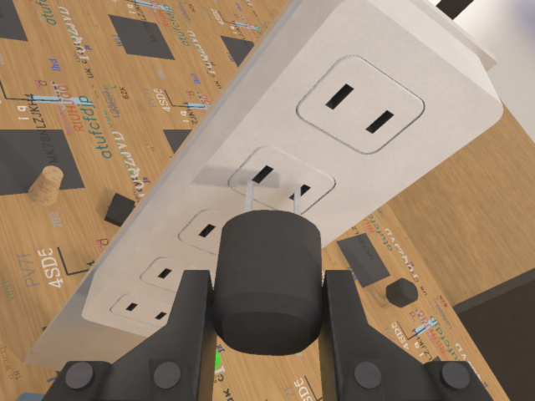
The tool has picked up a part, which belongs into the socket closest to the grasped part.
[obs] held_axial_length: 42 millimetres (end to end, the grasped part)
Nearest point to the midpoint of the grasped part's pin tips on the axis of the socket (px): (281, 191)
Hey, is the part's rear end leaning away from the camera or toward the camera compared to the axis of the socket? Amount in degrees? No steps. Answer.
Away, 1°
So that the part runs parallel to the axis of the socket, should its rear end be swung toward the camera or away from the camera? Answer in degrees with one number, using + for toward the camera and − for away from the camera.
1
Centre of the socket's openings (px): (281, 183)
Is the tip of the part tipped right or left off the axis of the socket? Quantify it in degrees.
Right, 1°
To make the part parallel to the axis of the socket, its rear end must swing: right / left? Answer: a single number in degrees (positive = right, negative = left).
1
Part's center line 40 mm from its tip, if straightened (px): (270, 326)
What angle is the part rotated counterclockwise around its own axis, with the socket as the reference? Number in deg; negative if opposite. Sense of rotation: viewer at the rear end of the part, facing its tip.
34
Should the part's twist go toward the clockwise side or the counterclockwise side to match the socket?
clockwise
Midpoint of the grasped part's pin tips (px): (273, 189)
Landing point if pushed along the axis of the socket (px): (274, 182)
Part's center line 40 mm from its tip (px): (266, 328)
